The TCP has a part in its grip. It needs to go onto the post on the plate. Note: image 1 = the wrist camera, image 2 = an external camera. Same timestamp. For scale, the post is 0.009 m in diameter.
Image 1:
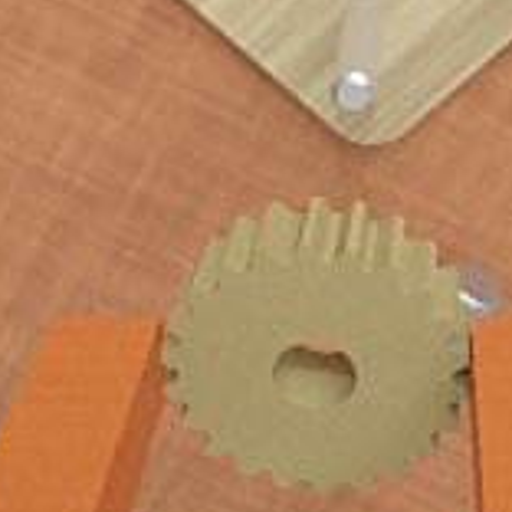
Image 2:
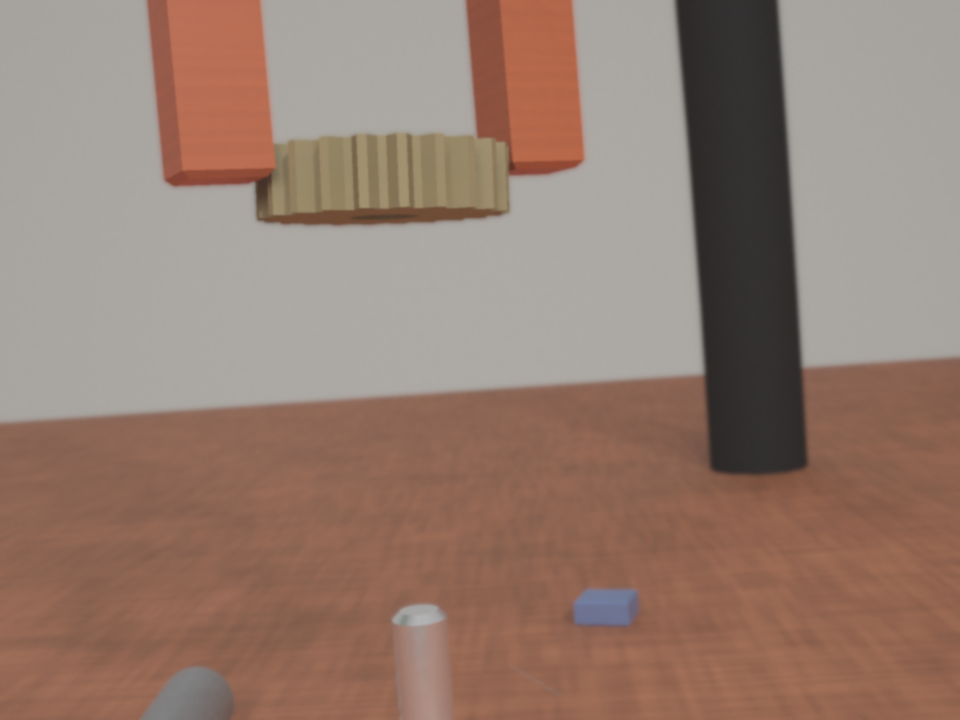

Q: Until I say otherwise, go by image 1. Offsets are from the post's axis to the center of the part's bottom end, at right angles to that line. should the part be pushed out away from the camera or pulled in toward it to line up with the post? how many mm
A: pulled in toward the camera, 2 mm

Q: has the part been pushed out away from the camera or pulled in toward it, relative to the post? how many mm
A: pushed out away from the camera, 2 mm

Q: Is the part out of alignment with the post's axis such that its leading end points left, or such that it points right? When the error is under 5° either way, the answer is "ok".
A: ok
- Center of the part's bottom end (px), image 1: (325, 320)
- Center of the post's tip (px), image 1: (353, 96)
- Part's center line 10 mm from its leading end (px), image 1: (315, 372)
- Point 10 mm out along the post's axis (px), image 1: (349, 121)
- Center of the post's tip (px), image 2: (418, 609)
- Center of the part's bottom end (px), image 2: (384, 217)
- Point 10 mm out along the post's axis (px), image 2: (414, 549)
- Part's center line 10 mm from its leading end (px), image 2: (381, 154)
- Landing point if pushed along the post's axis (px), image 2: (414, 607)
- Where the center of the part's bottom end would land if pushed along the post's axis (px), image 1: (353, 103)

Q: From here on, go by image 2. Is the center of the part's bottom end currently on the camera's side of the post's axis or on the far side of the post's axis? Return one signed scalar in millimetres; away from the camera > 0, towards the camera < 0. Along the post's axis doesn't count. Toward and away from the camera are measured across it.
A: +2

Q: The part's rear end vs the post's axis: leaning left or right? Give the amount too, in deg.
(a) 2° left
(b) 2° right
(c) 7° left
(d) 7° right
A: b

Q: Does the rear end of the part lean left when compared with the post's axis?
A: No
